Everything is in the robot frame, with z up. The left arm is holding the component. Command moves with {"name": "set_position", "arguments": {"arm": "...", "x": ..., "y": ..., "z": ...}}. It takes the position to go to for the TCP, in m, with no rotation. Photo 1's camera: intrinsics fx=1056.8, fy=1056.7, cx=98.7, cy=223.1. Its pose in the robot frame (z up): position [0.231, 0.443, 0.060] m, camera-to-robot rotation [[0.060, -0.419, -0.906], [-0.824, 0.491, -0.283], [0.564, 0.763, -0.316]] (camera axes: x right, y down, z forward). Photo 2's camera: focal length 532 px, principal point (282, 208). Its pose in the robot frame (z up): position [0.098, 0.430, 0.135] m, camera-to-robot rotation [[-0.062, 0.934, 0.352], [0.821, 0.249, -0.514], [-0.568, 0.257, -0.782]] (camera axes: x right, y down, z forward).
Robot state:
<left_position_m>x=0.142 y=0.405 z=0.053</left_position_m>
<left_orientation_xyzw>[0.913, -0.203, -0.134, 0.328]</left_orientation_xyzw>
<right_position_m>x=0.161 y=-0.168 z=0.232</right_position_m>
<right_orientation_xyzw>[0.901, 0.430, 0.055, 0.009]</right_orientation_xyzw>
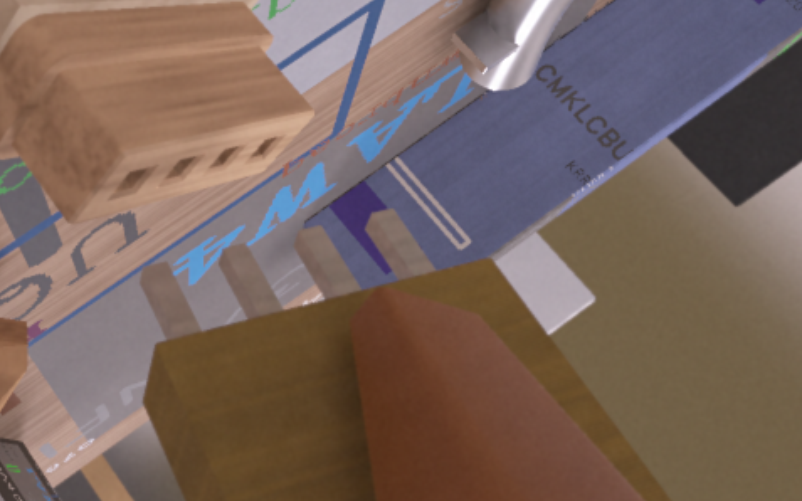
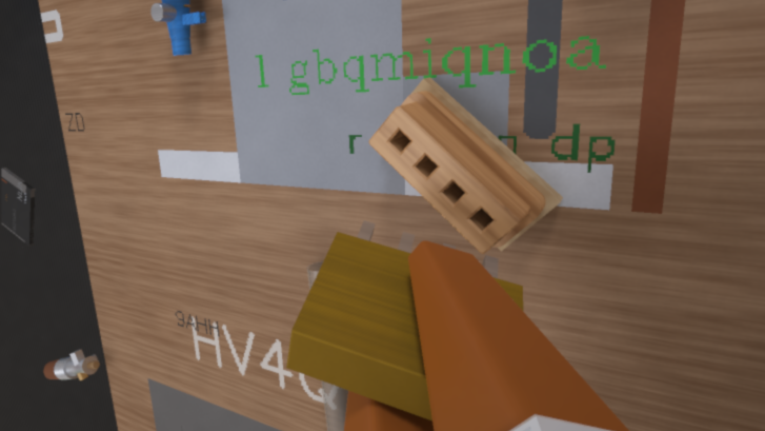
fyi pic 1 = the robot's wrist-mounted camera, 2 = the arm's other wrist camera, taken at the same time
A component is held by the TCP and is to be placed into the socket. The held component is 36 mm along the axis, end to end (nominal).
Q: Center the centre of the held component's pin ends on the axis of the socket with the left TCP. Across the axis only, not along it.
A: {"name": "set_position", "arguments": {"arm": "left", "x": 0.133, "y": 0.401, "z": 0.053}}
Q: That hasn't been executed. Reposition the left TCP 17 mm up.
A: {"name": "set_position", "arguments": {"arm": "left", "x": 0.142, "y": 0.405, "z": 0.070}}
